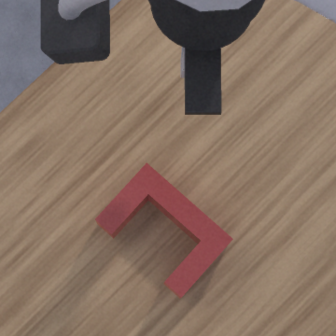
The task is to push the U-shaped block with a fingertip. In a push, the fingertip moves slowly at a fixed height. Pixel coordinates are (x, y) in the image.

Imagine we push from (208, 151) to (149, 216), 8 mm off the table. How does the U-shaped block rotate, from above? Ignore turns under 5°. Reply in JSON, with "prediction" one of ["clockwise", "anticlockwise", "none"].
{"prediction": "anticlockwise"}
